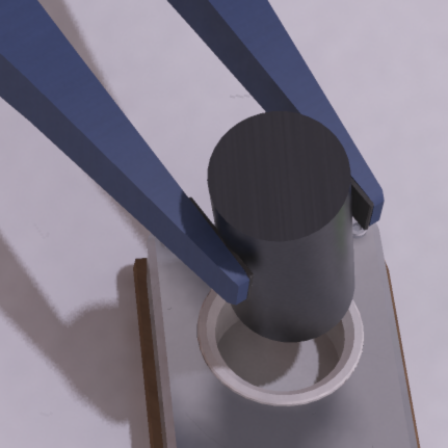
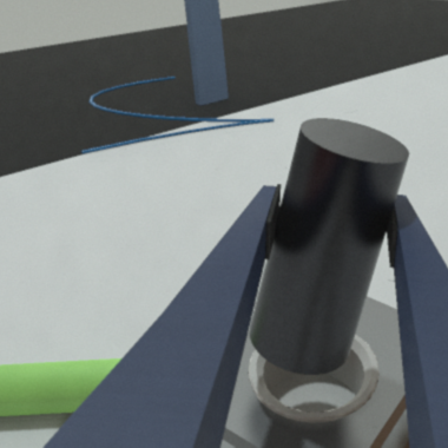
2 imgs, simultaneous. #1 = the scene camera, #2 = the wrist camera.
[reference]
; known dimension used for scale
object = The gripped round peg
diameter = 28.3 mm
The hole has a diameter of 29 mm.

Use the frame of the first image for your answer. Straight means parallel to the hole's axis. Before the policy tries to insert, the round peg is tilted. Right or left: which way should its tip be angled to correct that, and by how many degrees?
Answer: Left, 4 degrees

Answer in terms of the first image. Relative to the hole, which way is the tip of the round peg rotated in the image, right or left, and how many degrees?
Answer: Right, 4 degrees

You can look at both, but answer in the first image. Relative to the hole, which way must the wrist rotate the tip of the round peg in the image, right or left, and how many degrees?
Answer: Left, 4 degrees

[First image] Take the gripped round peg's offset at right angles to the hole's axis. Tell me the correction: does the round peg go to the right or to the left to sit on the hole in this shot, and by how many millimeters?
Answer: To the left, 1 millimeter

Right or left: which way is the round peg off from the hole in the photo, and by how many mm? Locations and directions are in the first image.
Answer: Right, 1 mm

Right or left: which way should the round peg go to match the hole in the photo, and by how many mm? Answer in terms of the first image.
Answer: Left, 1 mm

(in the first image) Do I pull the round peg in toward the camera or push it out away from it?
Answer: Pull it in toward the camera, 5 mm.

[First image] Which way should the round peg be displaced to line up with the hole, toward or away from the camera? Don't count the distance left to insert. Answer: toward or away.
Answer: toward

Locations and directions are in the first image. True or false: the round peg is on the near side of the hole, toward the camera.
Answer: False

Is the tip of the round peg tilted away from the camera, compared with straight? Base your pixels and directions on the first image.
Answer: Yes

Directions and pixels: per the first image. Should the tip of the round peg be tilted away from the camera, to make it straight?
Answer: No
